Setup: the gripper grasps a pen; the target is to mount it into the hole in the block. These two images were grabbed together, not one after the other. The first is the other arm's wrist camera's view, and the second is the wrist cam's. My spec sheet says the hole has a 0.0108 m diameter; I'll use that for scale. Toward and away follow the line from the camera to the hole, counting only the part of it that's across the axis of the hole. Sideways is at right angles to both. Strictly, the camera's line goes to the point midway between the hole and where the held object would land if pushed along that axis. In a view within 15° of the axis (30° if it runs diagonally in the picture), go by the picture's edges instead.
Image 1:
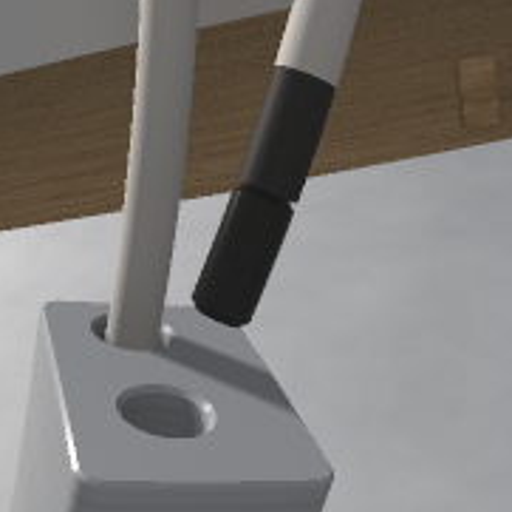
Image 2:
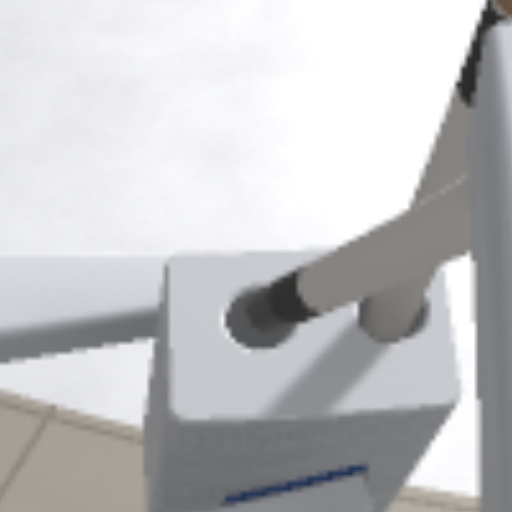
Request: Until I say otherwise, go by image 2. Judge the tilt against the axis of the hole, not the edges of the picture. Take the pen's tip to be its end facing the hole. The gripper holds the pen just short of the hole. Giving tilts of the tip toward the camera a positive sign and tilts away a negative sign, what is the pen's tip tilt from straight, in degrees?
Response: -14°
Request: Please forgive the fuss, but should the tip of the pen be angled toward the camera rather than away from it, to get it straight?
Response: Yes
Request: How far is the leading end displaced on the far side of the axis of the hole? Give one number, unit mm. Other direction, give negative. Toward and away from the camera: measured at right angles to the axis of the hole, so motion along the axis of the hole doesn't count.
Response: -4
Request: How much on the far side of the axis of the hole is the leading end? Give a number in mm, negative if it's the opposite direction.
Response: -4
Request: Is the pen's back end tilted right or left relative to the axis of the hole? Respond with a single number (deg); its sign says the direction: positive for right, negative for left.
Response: 13
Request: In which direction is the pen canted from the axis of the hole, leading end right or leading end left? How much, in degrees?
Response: 13° left
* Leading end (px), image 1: (217, 317)
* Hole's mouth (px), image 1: (166, 409)
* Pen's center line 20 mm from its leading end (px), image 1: (283, 146)
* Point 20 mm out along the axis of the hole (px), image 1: (197, 246)
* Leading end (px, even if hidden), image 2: (269, 310)
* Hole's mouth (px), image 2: (260, 318)
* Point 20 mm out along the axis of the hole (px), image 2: (274, 265)
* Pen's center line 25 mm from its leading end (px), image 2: (318, 288)
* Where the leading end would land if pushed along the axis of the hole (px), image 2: (260, 339)
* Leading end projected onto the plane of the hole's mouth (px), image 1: (196, 411)
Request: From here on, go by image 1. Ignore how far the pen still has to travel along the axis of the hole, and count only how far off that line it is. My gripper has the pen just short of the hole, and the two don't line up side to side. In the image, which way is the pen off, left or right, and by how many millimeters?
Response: Right, 4 mm
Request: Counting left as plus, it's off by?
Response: -4 mm
